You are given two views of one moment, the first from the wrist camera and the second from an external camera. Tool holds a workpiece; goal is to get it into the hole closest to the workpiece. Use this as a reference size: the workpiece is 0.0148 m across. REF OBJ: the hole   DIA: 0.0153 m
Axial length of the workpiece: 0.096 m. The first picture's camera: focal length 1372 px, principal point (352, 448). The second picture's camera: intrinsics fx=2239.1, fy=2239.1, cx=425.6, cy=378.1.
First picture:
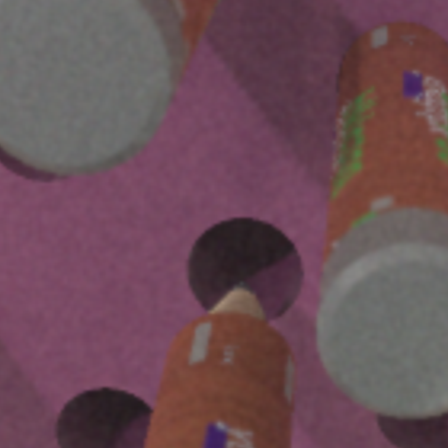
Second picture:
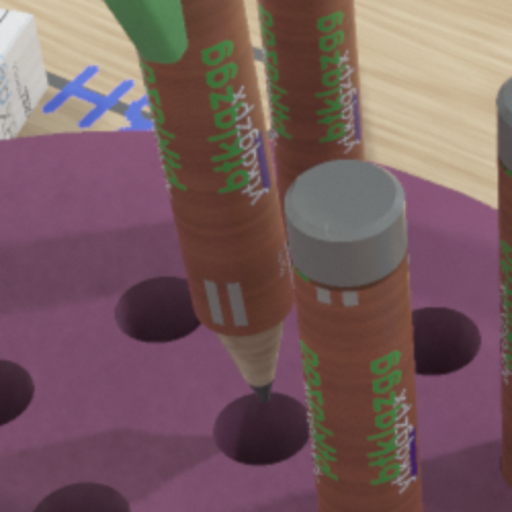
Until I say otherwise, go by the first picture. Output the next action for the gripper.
Swing the workpiece's rear end 2° nearer to the camera, pivoting on its leading end. Shift the workpiece 1 mm further from the camera. Then push it straight in.
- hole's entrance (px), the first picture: (245, 272)
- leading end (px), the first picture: (243, 286)
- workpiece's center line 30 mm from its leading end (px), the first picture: (225, 408)
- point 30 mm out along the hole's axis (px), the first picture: (222, 376)
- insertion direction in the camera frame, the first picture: [0.02, -0.50, 0.87]
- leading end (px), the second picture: (264, 399)
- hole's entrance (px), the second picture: (262, 428)
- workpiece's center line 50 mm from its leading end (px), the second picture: (215, 152)
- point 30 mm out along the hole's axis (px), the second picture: (244, 290)
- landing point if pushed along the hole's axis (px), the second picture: (269, 432)
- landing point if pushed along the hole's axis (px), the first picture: (248, 264)
